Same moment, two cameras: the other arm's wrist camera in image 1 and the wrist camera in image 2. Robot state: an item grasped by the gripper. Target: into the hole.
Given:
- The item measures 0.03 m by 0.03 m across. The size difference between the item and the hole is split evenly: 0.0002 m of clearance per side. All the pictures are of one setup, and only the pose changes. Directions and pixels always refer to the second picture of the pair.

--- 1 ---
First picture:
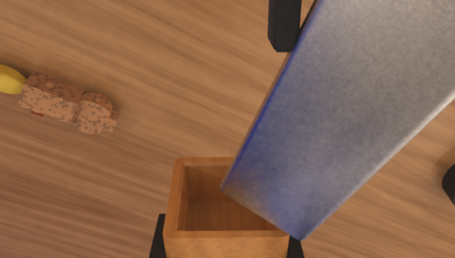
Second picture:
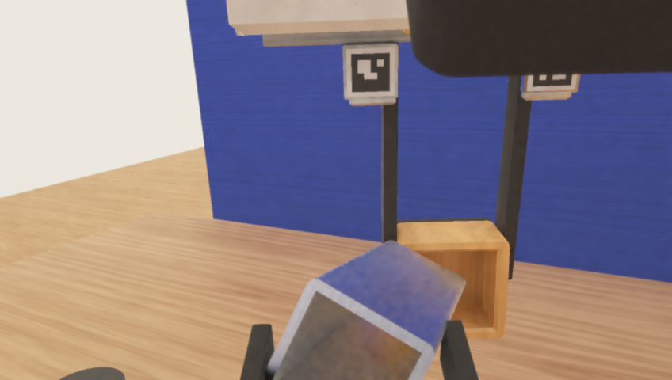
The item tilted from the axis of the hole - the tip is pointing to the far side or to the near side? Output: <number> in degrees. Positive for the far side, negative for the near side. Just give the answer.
19
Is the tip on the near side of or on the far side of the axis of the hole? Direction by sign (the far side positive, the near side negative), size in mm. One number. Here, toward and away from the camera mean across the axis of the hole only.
-6.8
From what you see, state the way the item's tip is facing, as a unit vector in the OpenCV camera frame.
[0.30, -0.02, 0.95]

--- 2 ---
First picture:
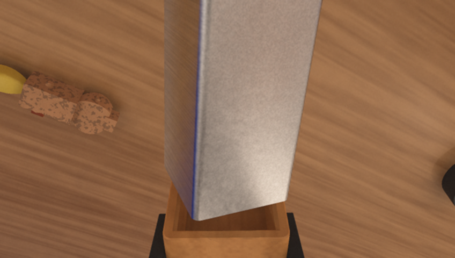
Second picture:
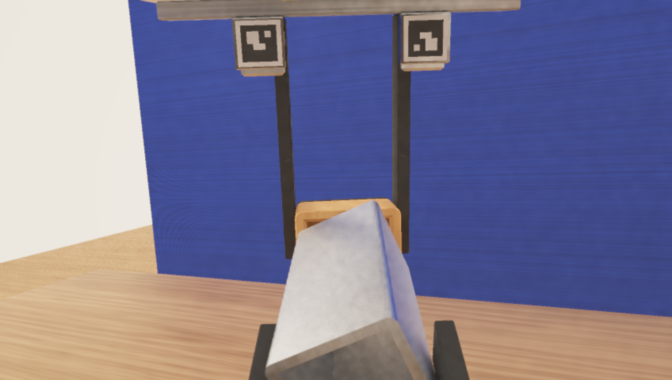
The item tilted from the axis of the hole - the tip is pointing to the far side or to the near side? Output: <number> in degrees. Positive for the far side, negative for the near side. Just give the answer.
-7
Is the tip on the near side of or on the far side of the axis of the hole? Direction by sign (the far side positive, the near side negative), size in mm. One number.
-5.3
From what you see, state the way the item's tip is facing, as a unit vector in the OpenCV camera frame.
[0.02, -0.28, 0.96]

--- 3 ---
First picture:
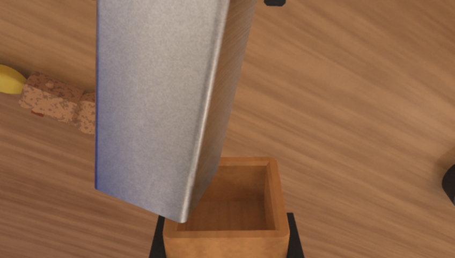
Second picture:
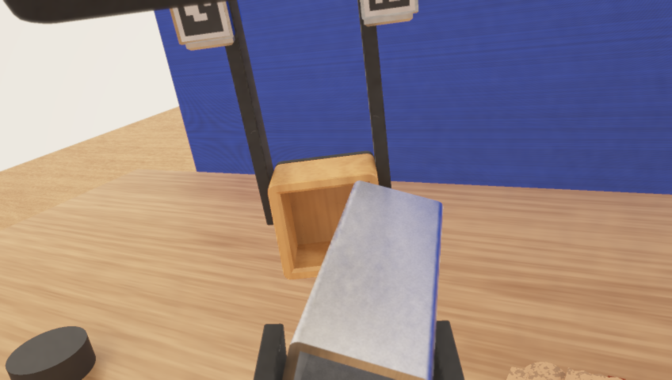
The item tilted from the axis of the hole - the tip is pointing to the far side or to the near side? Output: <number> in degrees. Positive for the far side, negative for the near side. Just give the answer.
-3
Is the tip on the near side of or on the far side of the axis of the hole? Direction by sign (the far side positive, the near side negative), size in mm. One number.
-3.1
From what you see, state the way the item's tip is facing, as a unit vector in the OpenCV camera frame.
[0.20, -0.43, 0.88]

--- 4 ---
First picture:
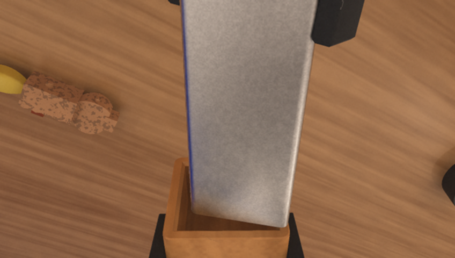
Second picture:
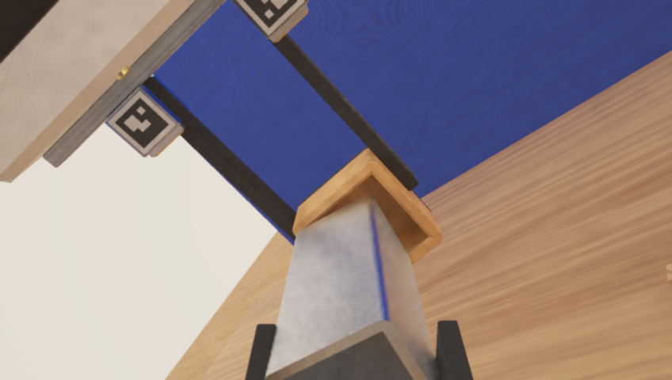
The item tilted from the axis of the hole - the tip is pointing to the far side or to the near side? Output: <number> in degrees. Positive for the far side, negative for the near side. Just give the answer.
-1
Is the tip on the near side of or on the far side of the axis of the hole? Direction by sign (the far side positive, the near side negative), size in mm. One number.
3.9
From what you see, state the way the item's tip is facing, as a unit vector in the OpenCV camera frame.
[0.02, -0.31, 0.95]
